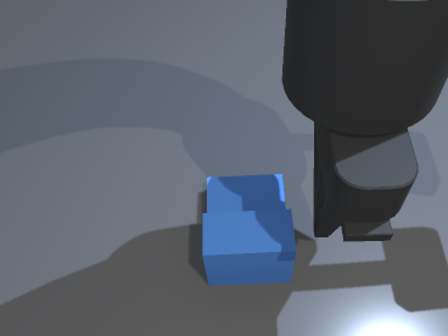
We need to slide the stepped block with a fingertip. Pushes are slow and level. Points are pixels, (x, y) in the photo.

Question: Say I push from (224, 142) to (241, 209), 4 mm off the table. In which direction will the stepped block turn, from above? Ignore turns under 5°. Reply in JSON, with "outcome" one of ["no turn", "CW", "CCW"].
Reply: {"outcome": "no turn"}
